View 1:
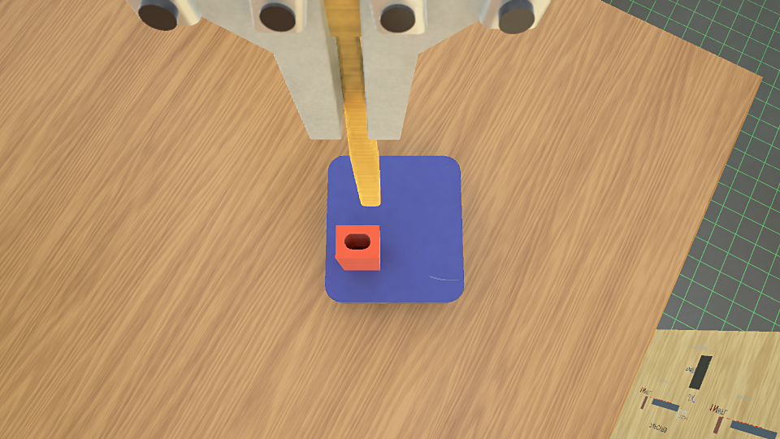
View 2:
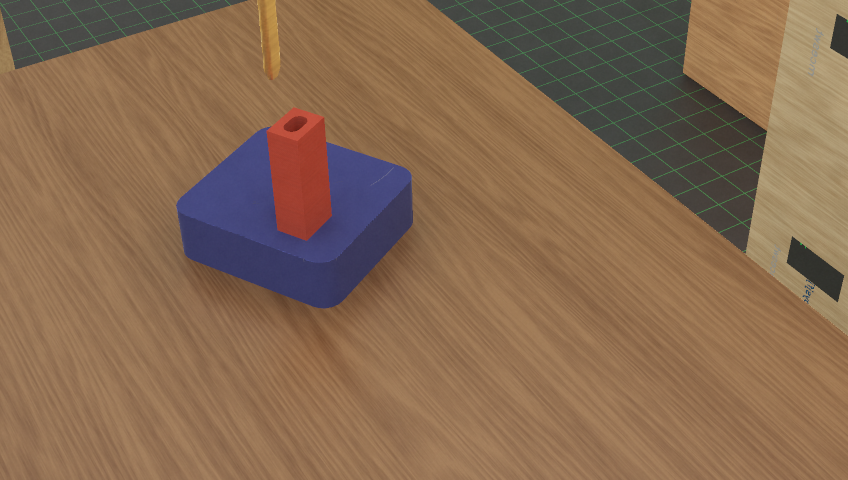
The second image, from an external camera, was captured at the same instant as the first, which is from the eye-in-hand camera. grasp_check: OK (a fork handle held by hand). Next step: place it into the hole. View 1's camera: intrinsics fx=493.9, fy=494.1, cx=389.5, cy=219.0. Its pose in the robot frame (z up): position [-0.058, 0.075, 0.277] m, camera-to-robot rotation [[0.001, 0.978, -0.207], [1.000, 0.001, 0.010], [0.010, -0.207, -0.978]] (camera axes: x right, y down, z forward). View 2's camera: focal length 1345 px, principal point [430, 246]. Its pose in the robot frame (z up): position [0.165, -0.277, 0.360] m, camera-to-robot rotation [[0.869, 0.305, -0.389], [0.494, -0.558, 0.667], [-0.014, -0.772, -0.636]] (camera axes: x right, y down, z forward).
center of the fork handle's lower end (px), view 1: [371, 203]
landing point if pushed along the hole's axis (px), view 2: [276, 107]
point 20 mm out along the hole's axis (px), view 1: [354, 232]
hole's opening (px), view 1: [357, 241]
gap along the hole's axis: 13.7 mm
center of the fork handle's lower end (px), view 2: [273, 76]
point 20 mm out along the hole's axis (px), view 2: [291, 79]
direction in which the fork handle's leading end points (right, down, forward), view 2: [0.00, 0.76, 0.65]
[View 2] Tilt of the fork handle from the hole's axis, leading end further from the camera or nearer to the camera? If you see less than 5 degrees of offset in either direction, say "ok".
ok
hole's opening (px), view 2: [295, 123]
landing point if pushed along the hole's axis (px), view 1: [371, 211]
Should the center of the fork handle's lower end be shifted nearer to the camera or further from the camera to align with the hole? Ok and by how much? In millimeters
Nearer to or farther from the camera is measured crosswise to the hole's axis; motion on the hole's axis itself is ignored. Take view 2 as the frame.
12.6 mm nearer
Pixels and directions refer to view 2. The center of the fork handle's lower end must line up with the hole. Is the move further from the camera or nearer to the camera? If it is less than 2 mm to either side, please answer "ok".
nearer
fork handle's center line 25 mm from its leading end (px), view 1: [368, 187]
